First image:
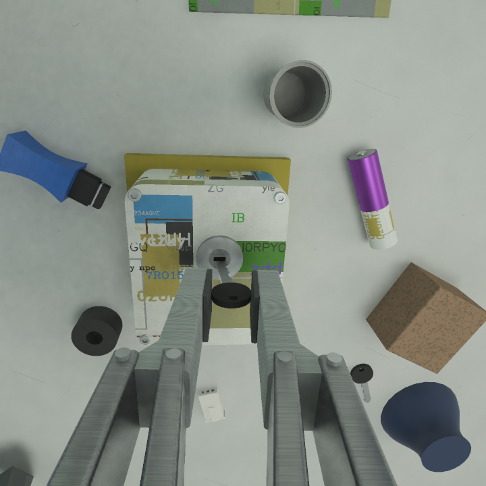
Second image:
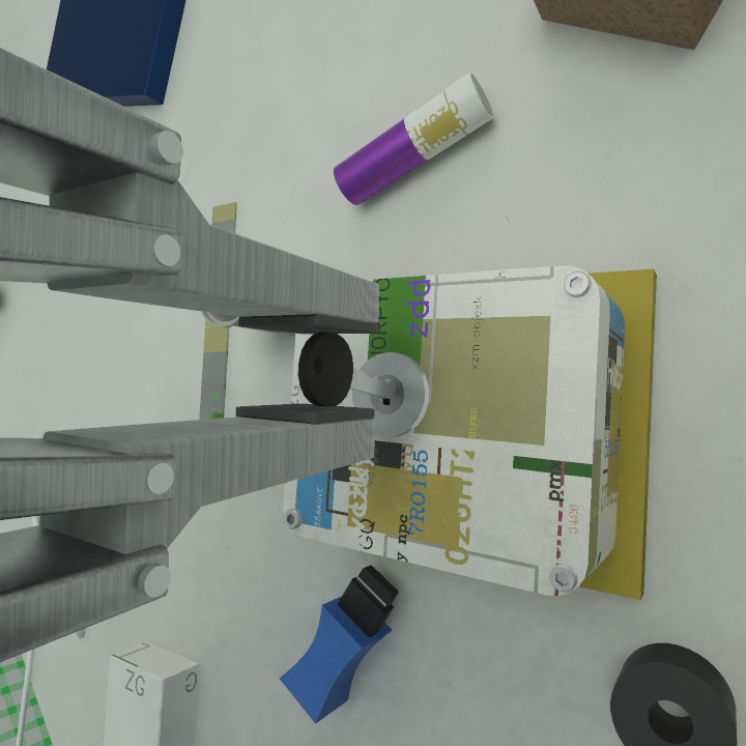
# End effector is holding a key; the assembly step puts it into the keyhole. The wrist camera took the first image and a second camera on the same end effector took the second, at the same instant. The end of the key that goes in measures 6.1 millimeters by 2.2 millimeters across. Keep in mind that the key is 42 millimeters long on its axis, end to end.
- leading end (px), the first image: [222, 264]
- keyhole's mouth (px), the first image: [219, 259]
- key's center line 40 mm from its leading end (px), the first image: [233, 302]
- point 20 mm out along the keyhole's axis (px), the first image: [220, 275]
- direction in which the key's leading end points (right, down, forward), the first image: [-0.18, -0.37, 0.91]
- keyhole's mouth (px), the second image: [386, 394]
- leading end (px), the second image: [392, 390]
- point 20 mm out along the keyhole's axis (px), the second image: [349, 390]
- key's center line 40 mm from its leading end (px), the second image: [310, 364]
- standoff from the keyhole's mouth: 1.2 mm
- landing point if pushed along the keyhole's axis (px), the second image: [394, 390]
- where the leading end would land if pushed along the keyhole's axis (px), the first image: [222, 263]
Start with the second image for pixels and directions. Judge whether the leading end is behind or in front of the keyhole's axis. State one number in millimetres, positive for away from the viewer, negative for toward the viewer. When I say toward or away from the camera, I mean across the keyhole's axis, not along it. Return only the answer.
-2.6
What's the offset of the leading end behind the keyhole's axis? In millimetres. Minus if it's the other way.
-2.6
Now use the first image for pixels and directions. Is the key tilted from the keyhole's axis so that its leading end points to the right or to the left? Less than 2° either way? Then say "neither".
left
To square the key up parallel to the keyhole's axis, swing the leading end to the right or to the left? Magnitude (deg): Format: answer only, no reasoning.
right, 6°
